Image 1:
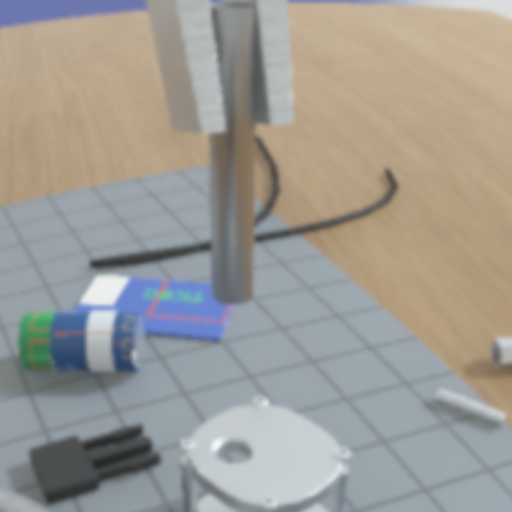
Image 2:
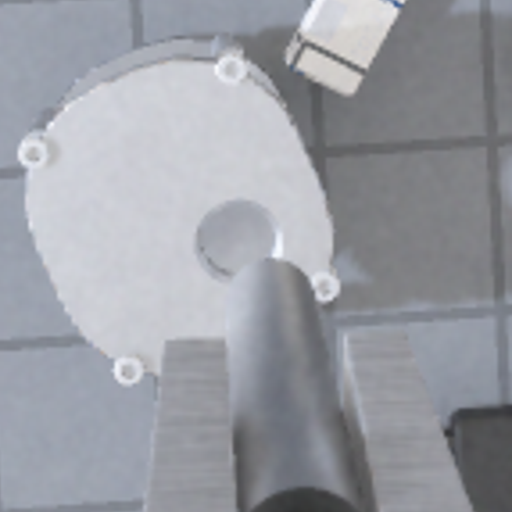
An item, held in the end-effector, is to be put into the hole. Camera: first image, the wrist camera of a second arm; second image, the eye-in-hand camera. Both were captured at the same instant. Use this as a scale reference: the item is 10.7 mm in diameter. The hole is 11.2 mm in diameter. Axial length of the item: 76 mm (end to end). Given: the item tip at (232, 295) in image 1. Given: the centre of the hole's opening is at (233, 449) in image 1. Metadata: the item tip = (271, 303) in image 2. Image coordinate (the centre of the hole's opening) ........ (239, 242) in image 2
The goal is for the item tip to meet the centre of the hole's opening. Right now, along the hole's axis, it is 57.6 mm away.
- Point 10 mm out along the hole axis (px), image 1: (233, 424)
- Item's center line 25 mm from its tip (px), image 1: (232, 207)
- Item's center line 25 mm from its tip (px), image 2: (279, 363)
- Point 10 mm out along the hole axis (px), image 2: (241, 257)
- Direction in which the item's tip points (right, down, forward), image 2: [-0.02, -0.09, 1.00]
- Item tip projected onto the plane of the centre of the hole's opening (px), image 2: (250, 211)
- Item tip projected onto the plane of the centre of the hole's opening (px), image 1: (233, 460)
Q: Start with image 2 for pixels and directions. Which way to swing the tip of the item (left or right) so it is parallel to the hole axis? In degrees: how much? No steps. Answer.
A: 1.1° left
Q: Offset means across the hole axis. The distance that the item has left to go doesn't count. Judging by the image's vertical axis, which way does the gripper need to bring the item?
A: Down
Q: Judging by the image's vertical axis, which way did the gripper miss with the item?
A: Up
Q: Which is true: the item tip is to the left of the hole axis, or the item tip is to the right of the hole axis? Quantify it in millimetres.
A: 1.8 mm right
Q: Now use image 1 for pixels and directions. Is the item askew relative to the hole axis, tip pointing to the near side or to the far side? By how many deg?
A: 1.2° to the near side
